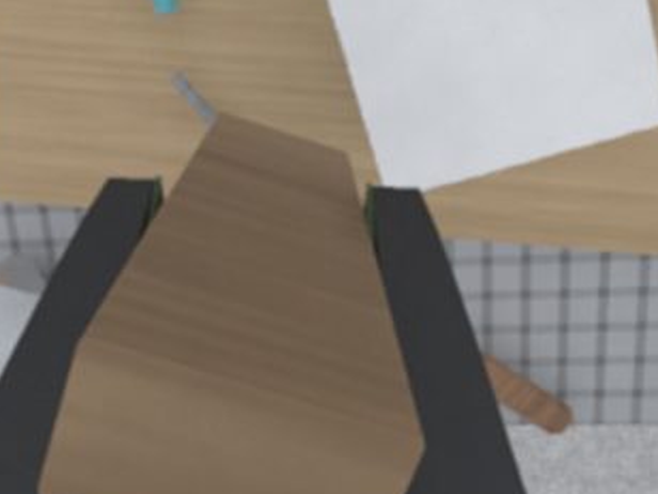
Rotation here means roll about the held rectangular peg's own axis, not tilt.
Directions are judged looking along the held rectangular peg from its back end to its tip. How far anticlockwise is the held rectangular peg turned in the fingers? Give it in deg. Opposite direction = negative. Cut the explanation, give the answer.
-17
